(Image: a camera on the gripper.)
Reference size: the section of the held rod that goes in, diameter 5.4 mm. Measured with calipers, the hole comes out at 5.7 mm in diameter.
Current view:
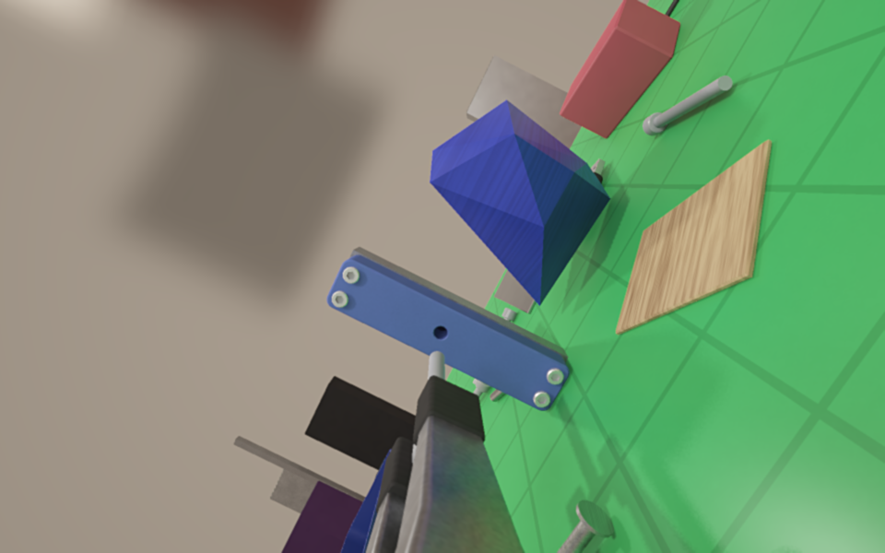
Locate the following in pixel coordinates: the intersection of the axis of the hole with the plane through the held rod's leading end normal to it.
(435, 358)

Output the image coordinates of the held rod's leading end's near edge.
(438, 351)

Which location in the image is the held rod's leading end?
(437, 358)

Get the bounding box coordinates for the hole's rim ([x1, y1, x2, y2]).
[433, 326, 447, 339]

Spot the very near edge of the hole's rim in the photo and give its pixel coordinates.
(442, 326)

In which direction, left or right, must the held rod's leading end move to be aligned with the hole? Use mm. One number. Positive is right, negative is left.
-1

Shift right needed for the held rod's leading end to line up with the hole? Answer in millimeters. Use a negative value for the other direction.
-1

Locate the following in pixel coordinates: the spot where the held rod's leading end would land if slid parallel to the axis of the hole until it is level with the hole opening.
(442, 333)

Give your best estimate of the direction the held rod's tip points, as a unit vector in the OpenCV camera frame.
[0.00, -0.20, 0.98]

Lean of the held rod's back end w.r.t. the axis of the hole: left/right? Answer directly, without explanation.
right

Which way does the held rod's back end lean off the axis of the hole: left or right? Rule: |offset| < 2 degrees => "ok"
right
